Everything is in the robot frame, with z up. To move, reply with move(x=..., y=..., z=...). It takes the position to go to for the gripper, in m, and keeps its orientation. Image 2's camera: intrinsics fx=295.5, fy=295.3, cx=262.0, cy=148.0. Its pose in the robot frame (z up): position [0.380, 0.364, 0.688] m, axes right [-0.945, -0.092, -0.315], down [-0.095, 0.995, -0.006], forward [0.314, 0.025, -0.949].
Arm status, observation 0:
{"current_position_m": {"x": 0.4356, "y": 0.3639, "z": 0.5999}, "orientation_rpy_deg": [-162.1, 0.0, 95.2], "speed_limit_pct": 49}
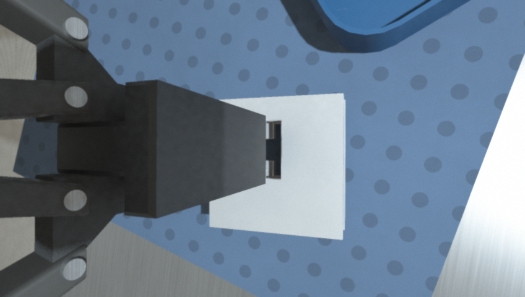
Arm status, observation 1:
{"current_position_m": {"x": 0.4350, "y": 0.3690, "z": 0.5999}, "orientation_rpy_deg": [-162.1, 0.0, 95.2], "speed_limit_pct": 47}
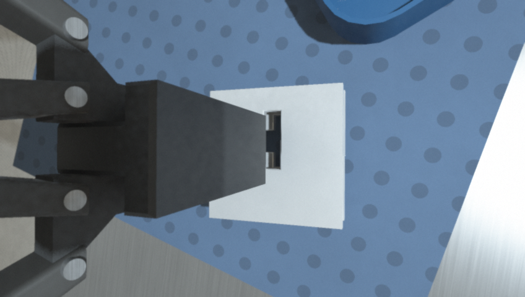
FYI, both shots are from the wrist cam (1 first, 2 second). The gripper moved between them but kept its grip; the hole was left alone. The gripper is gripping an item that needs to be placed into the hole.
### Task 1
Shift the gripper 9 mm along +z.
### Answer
move(x=0.4350, y=0.3690, z=0.6089)

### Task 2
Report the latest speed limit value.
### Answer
47%
